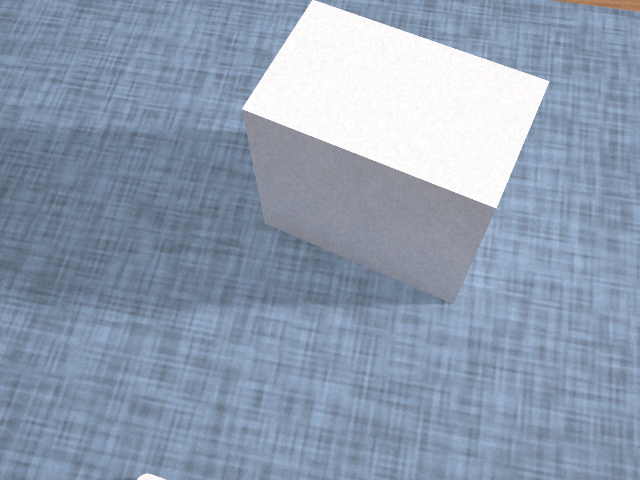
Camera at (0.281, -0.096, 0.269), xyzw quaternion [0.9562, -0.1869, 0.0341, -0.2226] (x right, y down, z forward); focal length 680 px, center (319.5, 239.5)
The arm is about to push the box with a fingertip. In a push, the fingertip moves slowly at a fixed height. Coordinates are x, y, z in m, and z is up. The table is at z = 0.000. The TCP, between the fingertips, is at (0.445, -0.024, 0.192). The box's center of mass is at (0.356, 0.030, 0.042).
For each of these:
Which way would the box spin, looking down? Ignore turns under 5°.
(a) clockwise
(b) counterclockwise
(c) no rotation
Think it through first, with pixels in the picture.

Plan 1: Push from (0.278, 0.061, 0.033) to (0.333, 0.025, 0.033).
Center of mass: (387, 162)
Path: (180, 177) to (339, 203)
Looking along the push, its line passes 0.017 m right of the center of mass.
Pushing on the right turns it counterclockwise.
Answer: b
